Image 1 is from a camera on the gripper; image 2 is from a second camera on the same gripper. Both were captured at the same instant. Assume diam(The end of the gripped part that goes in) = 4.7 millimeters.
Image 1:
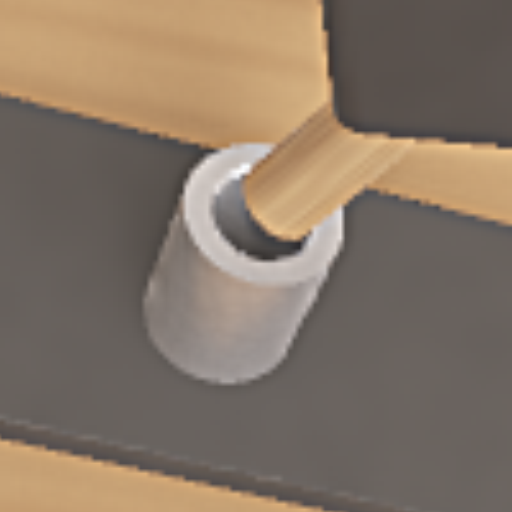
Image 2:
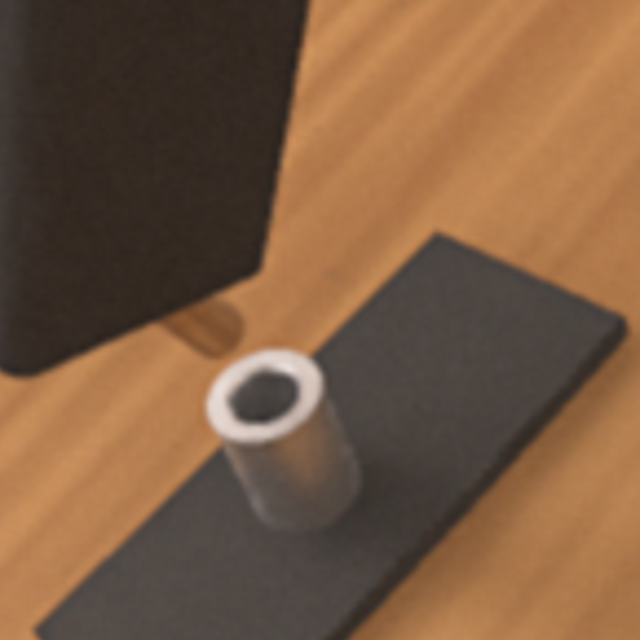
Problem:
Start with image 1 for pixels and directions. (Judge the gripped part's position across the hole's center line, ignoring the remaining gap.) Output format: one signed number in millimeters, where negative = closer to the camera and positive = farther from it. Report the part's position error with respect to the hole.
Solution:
-2.8
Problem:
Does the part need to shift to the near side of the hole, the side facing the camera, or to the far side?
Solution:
far
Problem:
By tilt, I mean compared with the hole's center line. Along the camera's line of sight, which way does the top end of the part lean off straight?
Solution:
Away from the camera
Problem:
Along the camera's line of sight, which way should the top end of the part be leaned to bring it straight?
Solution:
Toward the camera
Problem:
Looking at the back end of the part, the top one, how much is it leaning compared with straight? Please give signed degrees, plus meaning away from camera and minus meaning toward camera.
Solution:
+11.2°
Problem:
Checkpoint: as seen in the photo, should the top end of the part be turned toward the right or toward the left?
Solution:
left
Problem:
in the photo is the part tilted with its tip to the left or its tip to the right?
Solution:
left
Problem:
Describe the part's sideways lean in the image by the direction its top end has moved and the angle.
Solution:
Right, 19.1°
